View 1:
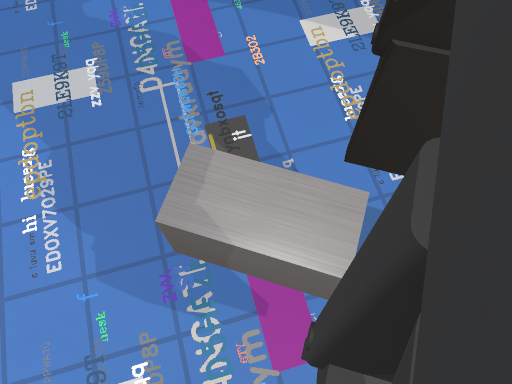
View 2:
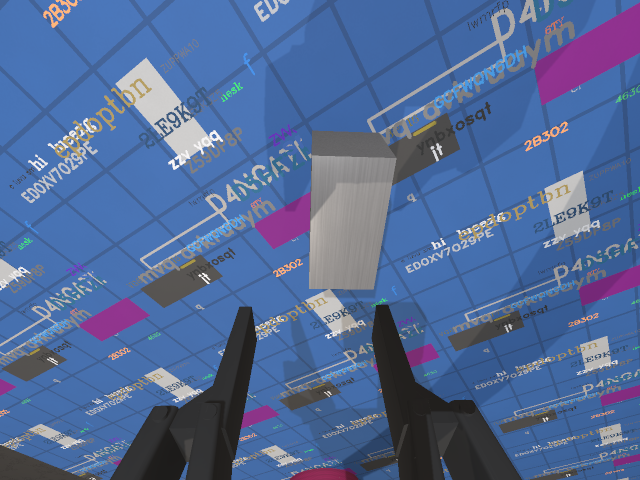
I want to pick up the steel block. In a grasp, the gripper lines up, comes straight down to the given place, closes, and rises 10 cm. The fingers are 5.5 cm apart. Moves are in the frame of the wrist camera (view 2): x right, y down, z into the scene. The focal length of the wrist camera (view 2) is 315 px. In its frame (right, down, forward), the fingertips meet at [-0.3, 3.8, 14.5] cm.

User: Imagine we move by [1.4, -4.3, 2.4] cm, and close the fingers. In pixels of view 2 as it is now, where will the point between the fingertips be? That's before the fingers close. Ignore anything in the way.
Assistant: [340, 232]

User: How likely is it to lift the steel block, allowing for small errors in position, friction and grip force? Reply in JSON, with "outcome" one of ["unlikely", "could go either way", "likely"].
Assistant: {"outcome": "likely"}

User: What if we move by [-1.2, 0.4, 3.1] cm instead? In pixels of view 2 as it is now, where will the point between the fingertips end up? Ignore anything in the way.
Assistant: [293, 315]

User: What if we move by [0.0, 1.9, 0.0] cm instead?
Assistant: [314, 365]
